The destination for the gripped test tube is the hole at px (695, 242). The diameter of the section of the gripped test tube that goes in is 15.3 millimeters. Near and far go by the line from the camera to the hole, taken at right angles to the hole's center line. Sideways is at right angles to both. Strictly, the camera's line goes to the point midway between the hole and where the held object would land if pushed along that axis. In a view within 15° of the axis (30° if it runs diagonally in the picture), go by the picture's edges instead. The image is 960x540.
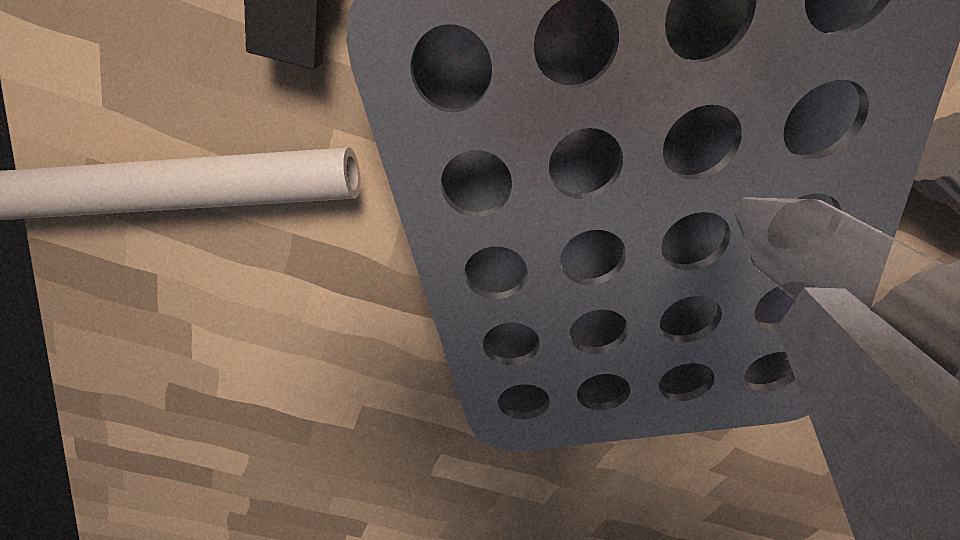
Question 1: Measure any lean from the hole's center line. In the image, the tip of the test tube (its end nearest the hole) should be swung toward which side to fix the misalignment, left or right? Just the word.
right
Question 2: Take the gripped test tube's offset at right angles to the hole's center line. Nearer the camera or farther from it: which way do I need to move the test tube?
Farther from it.
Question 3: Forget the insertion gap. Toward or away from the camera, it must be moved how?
Away from the camera
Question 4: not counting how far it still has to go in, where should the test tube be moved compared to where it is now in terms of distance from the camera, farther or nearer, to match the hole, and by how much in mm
farther, 9 mm
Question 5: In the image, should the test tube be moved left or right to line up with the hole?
Left
